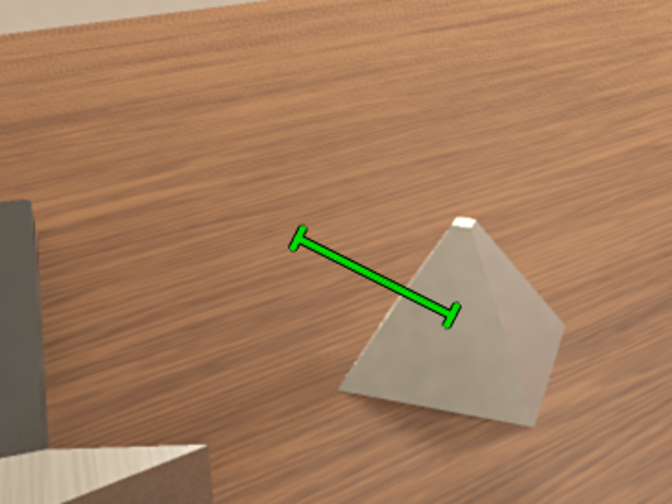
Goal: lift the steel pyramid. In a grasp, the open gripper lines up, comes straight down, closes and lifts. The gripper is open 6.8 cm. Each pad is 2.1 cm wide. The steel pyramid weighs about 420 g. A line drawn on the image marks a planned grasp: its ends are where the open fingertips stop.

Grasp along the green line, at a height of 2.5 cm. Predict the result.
A finger hits the steel pyramid on the way in.
